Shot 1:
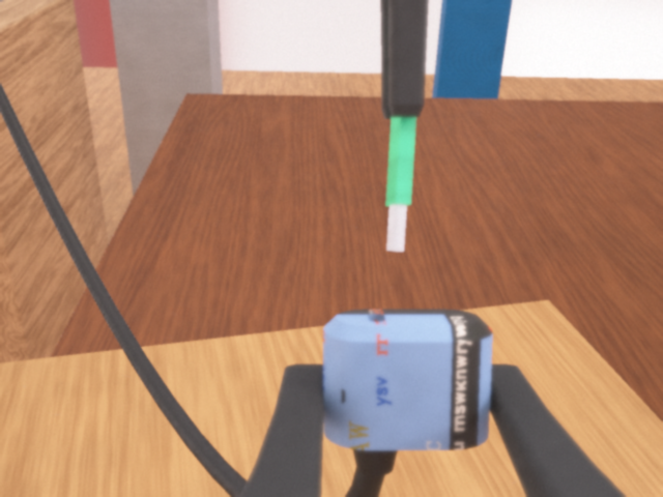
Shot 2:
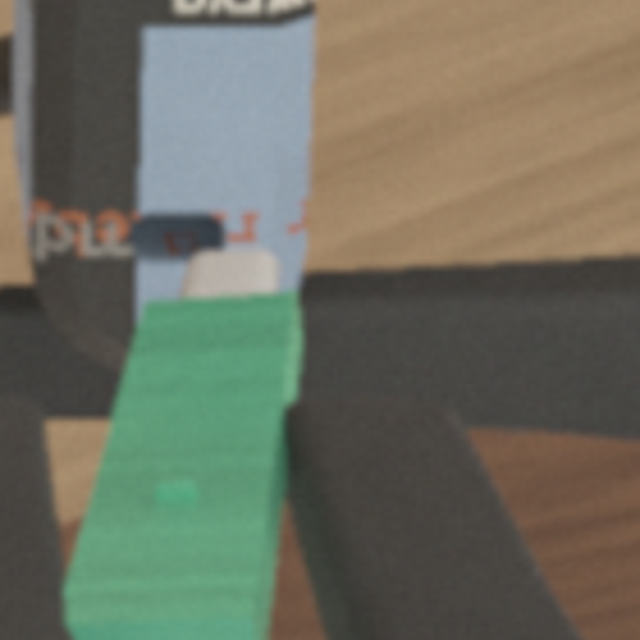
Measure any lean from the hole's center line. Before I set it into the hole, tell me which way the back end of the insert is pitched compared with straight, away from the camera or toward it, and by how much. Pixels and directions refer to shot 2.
Toward the camera by 6°
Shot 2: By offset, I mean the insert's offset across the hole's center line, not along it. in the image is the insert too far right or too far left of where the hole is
too far right
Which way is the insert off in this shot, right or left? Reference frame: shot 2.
It's off to the right.
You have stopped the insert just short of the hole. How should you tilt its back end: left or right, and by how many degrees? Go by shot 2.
Right, 9°
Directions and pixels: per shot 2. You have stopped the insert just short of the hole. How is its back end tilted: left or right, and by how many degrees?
Left, 9°
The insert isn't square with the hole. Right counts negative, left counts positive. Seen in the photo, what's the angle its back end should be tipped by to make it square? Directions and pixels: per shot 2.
-9°
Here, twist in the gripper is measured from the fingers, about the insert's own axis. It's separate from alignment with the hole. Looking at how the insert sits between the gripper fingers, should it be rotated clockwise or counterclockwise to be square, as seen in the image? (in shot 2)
Clockwise
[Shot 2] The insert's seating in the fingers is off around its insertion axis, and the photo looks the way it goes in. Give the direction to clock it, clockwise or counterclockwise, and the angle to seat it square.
clockwise, 8°
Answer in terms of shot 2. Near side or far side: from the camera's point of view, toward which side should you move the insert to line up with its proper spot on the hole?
Far side
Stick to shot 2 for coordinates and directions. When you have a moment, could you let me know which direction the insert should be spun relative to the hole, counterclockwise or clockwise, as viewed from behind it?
Clockwise
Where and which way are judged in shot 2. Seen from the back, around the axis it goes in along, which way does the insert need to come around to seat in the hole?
Clockwise
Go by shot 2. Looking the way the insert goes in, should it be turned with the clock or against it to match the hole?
With it
